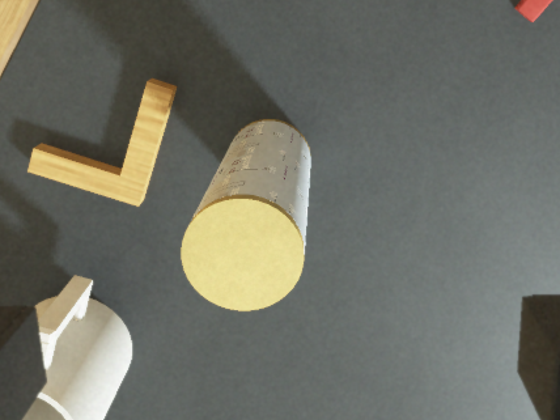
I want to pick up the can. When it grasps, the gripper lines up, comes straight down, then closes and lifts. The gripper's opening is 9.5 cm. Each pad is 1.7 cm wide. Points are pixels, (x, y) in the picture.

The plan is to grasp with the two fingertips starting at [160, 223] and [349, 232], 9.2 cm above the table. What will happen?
It's held firmly, and lifts cleanly.
